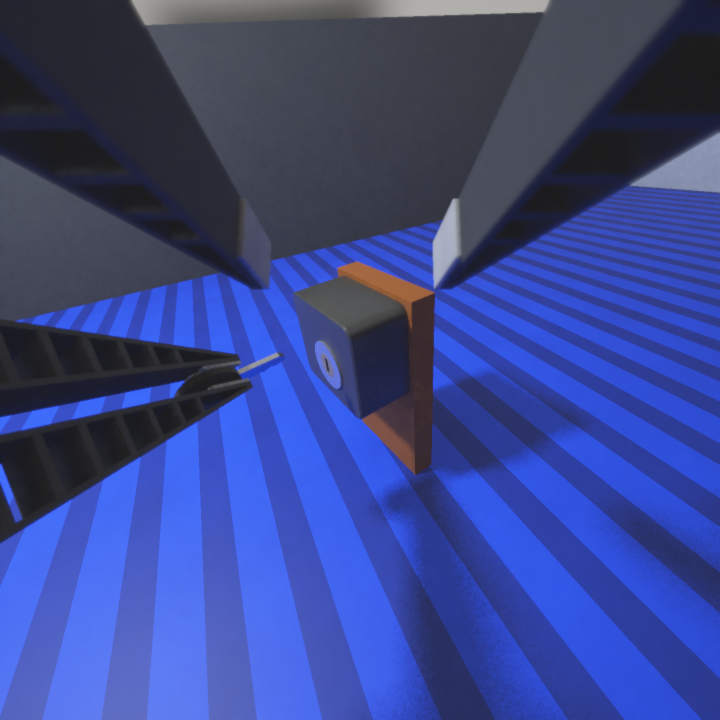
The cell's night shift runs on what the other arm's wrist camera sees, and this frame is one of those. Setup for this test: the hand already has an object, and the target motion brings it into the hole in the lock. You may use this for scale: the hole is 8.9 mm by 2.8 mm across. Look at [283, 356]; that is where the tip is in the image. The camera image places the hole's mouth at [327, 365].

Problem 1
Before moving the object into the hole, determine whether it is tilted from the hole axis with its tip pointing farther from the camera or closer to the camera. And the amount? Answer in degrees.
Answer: Farther, 6°
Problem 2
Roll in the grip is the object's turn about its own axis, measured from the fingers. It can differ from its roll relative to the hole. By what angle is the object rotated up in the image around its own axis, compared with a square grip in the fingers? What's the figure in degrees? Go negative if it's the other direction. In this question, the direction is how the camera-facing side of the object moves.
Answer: 17
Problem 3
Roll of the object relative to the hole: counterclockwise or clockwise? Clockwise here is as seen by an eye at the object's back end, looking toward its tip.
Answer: Clockwise
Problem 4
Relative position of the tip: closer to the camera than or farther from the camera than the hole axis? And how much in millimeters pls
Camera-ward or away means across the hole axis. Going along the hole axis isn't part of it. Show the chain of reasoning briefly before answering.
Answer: Tip at [283, 356], hole at [327, 365]
Gap along the axis ≈ 23.0 mm
Pushed straight in, it lands at [326, 338]
Its miss has a component of 10.3 px closer to the camera
Scale that way ≈ 0.62 px/mm
Offset = 10.3 / 0.62 = 16.6 mm
Final answer: Closer, 16.6 mm
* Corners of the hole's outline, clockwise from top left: [324, 357], [327, 359], [329, 373], [327, 370]
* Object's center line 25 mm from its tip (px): [232, 380]
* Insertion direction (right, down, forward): [0.83, -0.39, 0.40]
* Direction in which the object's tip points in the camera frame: [0.77, -0.41, 0.48]
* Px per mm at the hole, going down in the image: 1.8
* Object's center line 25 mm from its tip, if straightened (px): [230, 378]
